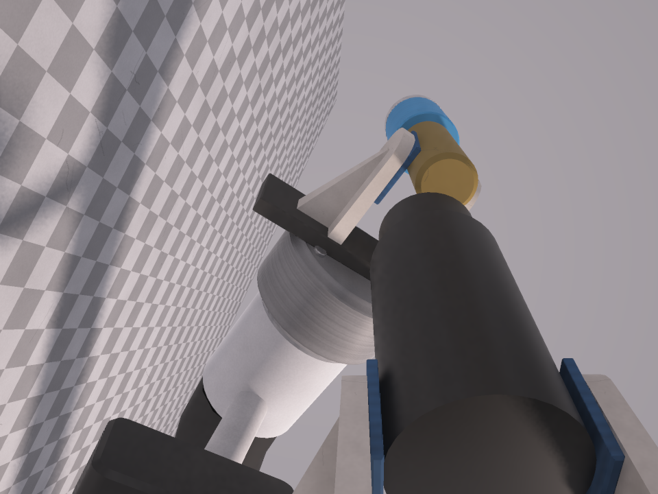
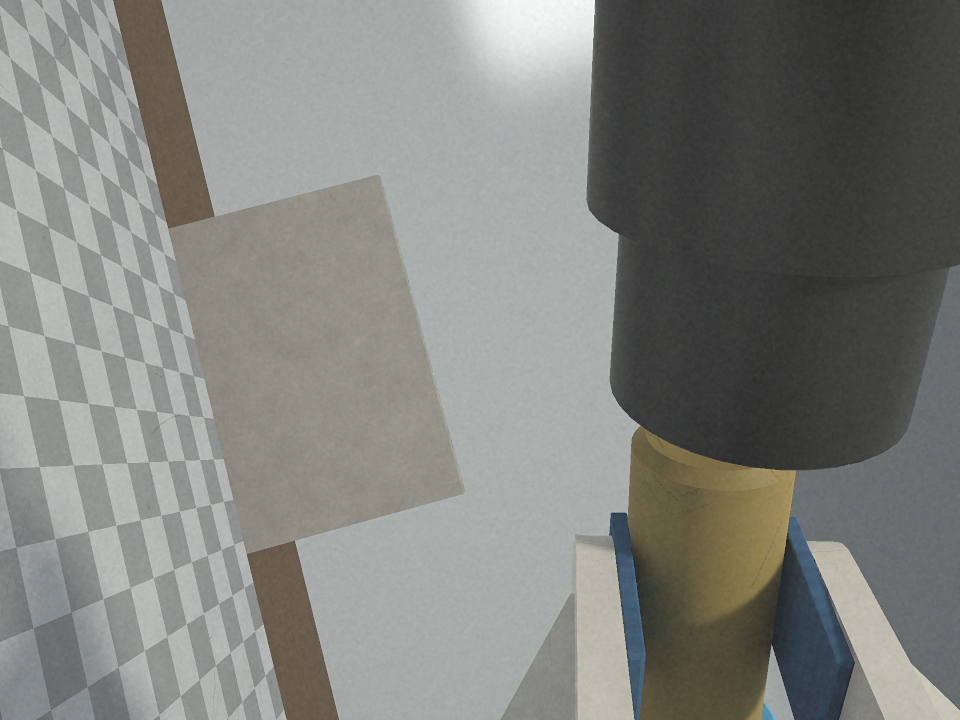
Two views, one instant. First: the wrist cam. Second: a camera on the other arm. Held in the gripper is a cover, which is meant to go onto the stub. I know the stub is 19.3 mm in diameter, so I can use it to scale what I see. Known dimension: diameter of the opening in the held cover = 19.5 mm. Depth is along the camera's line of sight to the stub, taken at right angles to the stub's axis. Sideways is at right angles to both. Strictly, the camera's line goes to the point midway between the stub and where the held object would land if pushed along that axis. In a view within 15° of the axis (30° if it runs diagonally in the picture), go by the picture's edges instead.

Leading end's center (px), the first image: (426, 236)
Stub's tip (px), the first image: (447, 184)
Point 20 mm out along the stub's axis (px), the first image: (460, 207)
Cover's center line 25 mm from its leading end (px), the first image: (438, 281)
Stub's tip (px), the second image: (713, 435)
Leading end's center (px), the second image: (753, 389)
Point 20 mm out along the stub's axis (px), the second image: (728, 276)
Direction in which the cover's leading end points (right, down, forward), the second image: [0.02, 0.89, 0.46]
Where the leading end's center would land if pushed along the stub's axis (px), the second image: (741, 499)
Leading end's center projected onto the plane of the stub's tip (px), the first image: (420, 220)
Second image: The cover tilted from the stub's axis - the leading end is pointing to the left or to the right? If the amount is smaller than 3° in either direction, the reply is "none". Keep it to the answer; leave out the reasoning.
none
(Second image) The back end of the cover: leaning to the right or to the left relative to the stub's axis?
Right
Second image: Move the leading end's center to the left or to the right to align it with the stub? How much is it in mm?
Left, 3.6 mm
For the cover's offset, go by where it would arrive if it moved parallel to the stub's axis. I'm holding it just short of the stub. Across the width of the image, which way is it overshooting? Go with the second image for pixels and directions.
To the right.
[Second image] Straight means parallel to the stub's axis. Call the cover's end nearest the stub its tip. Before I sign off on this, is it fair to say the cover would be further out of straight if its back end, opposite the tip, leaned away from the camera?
No
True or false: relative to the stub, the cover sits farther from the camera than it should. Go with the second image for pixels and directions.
False
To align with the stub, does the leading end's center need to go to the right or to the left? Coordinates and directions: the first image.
Right
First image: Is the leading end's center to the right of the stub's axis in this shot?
No
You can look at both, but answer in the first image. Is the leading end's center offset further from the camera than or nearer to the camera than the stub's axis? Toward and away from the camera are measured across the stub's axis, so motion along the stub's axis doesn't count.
Further
